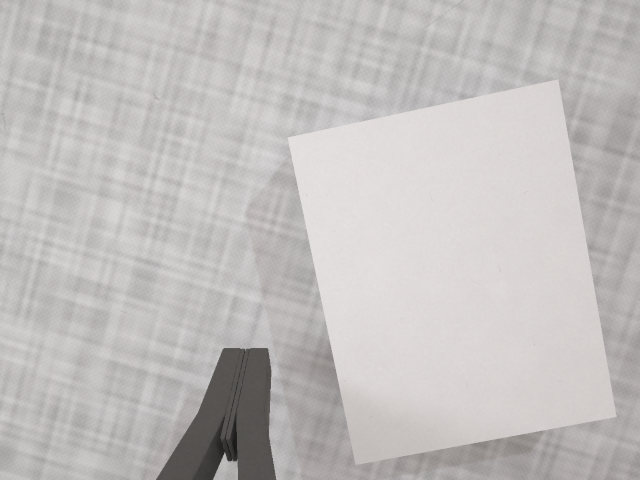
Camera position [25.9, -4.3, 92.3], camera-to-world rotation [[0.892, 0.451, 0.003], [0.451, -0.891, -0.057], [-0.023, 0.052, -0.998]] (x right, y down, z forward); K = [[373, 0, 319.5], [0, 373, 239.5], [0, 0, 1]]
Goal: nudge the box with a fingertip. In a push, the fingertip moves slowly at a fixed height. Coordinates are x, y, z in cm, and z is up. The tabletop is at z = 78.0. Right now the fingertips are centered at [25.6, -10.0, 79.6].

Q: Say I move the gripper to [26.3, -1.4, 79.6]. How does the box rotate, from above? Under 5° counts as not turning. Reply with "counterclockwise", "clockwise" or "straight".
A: clockwise

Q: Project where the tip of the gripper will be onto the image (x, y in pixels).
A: [378, 147]

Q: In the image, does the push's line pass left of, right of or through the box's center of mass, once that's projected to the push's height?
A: Left of it

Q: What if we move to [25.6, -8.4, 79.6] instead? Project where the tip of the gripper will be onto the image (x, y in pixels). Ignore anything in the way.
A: [267, 321]

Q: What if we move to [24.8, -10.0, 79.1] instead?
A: [230, 344]

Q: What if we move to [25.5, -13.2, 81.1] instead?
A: [190, 466]
